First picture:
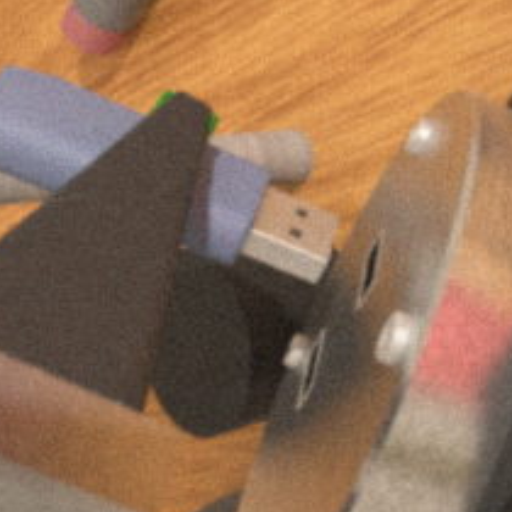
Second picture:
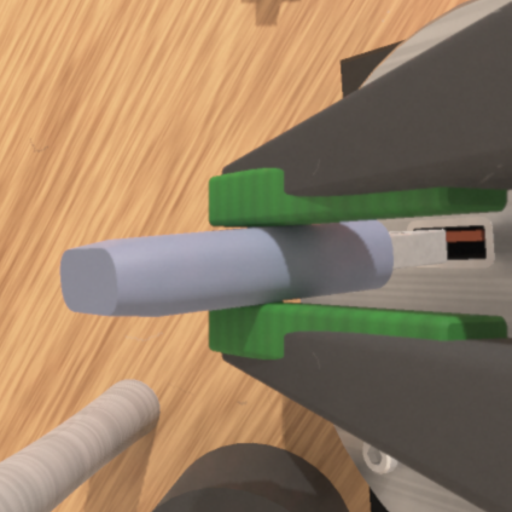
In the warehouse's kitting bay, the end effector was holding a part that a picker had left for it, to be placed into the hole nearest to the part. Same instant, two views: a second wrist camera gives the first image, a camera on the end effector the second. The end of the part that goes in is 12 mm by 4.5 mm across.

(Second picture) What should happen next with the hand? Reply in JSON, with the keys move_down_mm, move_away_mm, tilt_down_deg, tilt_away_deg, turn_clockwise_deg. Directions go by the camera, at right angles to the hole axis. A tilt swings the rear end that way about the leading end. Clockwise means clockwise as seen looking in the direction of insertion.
{"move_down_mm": 0.0, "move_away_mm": 0.0, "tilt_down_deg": 0, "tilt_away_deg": 0, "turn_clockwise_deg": 0}

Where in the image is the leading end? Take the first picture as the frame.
[328, 249]

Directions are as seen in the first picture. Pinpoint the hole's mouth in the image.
[370, 267]

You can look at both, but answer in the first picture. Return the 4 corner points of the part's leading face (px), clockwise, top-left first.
[339, 216], [328, 262], [316, 284], [327, 237]

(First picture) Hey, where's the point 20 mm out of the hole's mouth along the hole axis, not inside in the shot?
[245, 214]

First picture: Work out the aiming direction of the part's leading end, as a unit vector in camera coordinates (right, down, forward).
[0.88, 0.41, 0.24]

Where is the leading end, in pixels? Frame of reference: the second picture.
[411, 247]

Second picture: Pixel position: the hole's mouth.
[448, 243]

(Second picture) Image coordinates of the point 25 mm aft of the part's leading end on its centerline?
[265, 262]

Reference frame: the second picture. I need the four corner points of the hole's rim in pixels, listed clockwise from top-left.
[412, 228], [485, 224], [487, 259], [415, 260]

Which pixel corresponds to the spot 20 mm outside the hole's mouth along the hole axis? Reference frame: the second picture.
[338, 254]

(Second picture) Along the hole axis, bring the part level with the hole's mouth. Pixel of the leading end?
[448, 243]

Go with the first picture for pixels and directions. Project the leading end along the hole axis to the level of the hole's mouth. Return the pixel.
[370, 267]
